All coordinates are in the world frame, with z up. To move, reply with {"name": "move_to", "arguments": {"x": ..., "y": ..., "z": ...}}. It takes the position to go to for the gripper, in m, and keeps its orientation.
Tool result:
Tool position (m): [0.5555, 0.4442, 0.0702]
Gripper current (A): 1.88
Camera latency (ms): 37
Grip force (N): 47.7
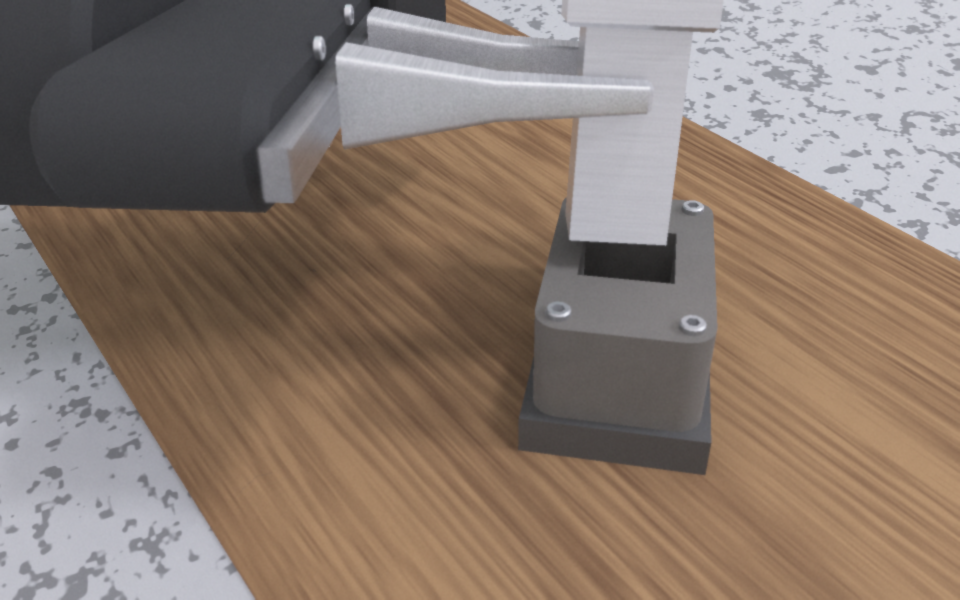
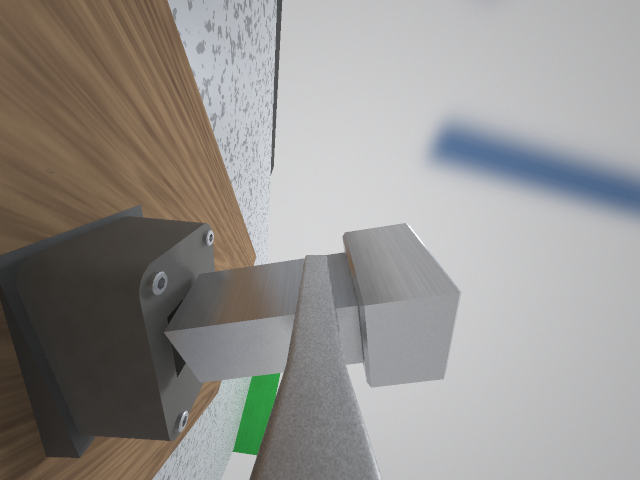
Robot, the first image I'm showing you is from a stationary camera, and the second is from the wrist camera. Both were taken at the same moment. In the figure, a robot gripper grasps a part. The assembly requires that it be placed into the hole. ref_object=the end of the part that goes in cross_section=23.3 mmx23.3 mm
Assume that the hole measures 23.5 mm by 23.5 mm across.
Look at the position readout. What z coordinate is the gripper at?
0.0702 m
